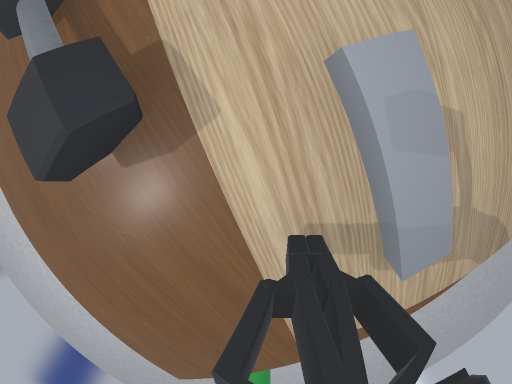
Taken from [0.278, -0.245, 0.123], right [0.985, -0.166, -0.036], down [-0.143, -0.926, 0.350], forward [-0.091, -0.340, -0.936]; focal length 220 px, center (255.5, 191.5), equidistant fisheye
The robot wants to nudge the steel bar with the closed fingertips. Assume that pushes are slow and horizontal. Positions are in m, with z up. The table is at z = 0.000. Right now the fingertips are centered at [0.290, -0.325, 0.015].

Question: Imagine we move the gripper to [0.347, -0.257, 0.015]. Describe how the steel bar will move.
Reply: It slides, and turns clockwise by about 25° (seen from above).

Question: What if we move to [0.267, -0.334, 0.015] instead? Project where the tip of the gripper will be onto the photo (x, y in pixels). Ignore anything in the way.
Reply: [267, 265]

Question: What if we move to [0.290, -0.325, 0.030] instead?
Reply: [307, 265]

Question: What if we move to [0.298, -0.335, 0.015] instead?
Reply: [316, 260]
